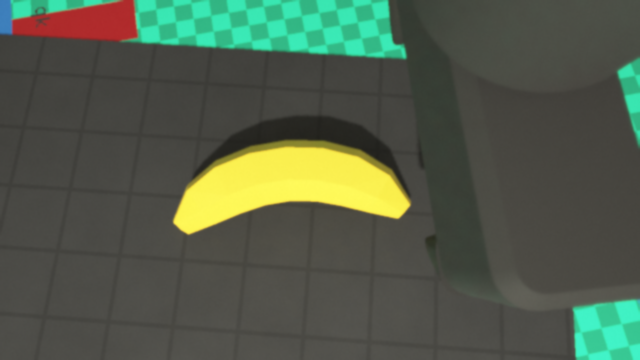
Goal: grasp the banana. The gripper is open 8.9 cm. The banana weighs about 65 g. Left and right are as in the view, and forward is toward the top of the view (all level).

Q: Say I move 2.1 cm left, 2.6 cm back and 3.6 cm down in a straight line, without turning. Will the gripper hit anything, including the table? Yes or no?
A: No
